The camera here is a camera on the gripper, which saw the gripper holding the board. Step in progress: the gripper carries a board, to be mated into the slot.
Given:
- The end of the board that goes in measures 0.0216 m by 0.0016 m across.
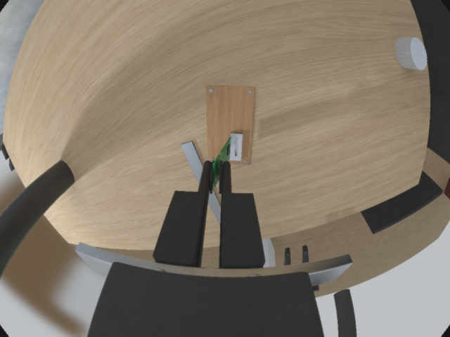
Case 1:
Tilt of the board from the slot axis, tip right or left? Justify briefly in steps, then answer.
Tip at [230, 146]
50 mm back along its center line: [216, 171]
If it were straight, that would be at [224, 172]
The difference has a component of 7.7 px left
At about 1.29 px/mm, that's 7.7 / 1.29 = 6.0 mm
Its rear end leans asin(6.0 / 50) = 7° that way, so its tip points right
Answer: right
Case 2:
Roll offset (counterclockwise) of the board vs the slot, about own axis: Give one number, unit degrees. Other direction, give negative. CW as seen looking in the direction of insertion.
-1
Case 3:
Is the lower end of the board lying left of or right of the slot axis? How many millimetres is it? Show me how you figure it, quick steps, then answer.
Tip at [230, 146], slot at [235, 147]
Gap along the axis ≈ 15.4 mm
Pushed straight in, it lands at [231, 141]
Its miss has a component of 5.7 px left
Scale that way ≈ 0.89 px/mm
Offset = 5.7 / 0.89 = 6.4 mm
Answer: left, 6.4 mm
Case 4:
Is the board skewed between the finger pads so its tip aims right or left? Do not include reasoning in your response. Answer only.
right
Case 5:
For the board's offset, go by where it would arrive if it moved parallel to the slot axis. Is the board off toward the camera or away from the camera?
toward the camera
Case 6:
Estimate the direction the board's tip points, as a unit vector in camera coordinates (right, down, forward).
[0.24, -0.49, 0.84]
